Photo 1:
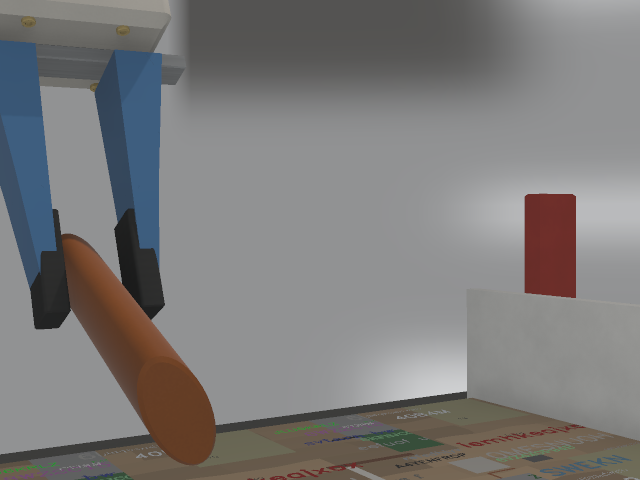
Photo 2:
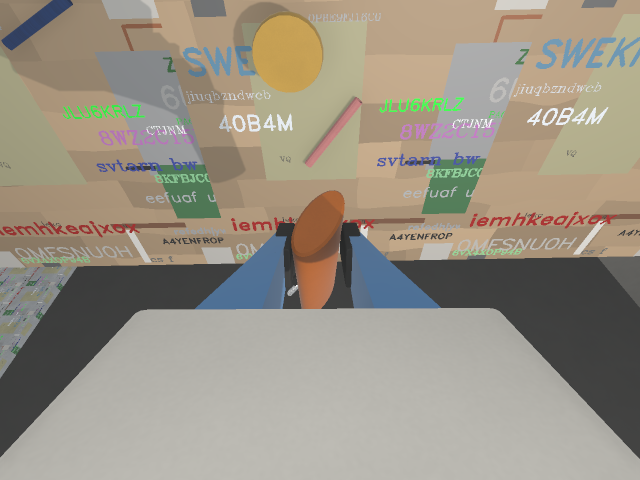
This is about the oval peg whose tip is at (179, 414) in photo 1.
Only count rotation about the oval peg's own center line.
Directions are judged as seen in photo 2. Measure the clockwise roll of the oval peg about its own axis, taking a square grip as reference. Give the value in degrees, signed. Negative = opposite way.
29
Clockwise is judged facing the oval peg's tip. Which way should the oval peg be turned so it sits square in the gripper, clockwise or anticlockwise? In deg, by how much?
29 degrees clockwise
